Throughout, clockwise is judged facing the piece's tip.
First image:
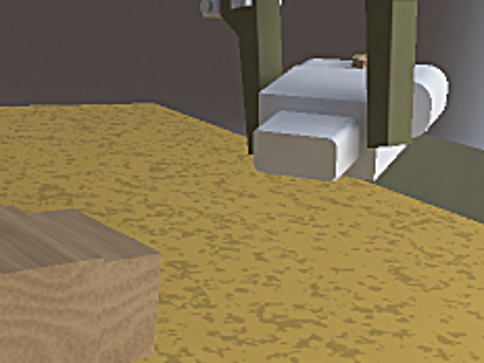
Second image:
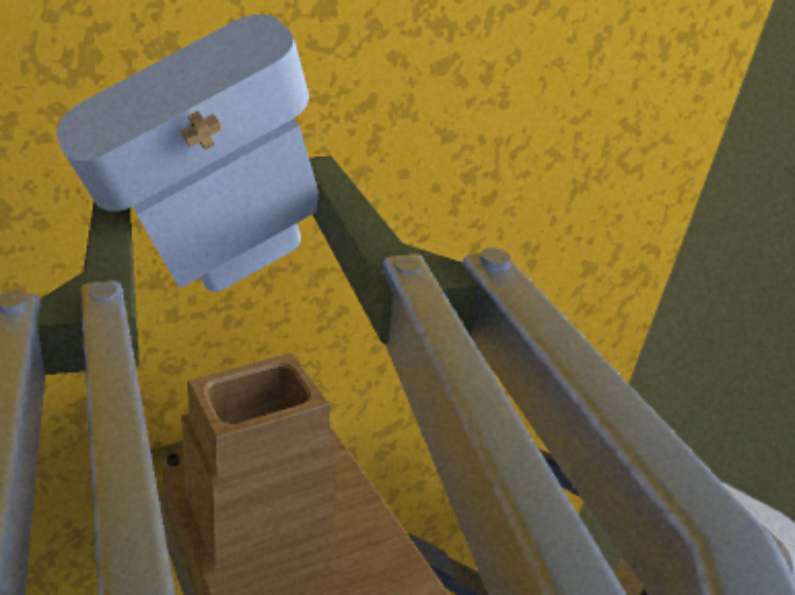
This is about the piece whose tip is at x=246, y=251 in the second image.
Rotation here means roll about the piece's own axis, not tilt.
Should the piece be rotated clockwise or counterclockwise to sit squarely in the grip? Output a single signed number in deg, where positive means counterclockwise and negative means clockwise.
16
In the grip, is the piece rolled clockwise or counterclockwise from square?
Clockwise
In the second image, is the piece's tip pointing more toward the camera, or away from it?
Away
